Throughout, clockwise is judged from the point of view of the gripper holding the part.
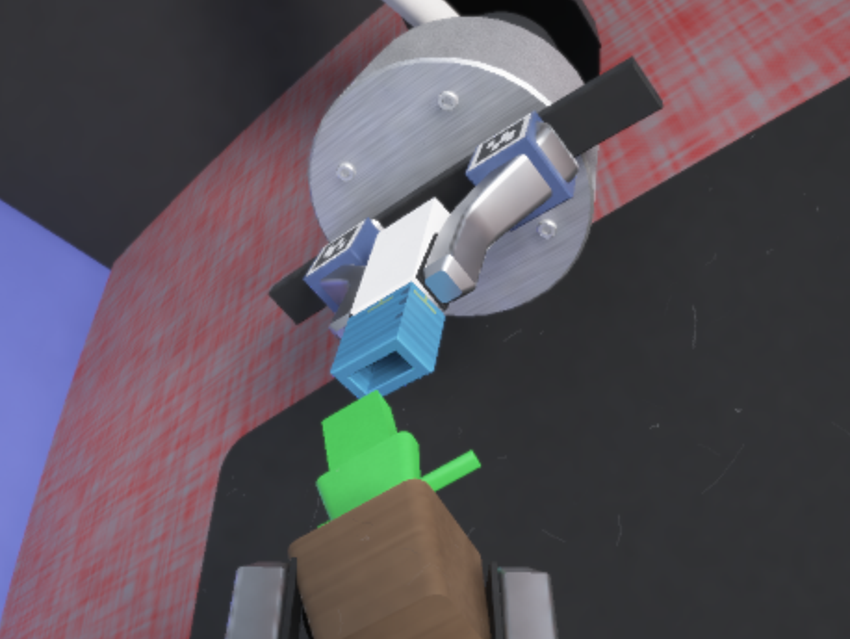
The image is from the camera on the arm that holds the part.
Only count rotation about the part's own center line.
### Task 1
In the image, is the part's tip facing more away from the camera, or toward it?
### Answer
Away

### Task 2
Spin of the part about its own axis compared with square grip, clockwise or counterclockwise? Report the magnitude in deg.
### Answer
30° counterclockwise
